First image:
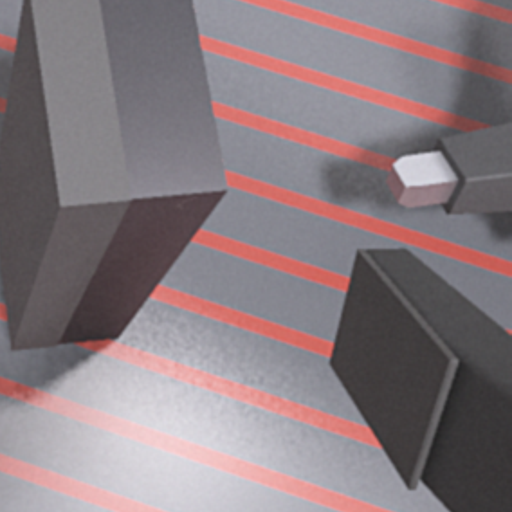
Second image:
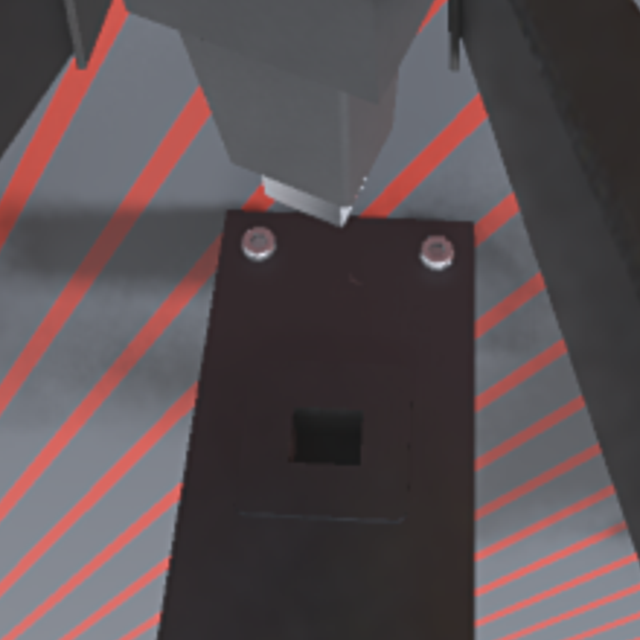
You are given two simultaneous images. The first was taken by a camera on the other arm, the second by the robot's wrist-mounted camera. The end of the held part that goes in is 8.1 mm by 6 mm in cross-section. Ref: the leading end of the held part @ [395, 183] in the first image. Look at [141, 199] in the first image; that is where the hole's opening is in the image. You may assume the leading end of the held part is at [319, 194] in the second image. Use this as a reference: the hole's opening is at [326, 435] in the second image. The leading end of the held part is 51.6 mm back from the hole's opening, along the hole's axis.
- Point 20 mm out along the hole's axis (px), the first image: [244, 190]
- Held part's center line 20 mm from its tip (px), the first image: [494, 169]
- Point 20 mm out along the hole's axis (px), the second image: [323, 370]
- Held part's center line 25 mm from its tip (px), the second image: [298, 40]
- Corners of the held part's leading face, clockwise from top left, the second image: [302, 165], [357, 186], [337, 225], [280, 202]
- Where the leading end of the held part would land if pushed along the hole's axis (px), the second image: [327, 402]
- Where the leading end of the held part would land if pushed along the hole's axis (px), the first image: [136, 207]
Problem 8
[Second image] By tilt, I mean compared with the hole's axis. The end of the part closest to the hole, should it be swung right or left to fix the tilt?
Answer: It should be swung left.
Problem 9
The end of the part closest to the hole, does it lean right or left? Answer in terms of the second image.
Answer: It leans right.
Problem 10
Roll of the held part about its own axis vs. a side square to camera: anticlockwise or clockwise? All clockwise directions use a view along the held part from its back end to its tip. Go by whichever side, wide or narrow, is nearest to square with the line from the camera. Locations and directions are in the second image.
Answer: Clockwise
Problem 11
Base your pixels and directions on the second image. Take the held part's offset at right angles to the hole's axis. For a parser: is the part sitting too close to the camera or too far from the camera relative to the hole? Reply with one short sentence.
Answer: It is too far from the camera.
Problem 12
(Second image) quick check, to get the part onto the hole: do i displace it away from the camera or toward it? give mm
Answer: toward the camera, 4 mm
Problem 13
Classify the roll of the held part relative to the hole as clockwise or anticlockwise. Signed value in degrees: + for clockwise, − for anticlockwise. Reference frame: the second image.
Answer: 22
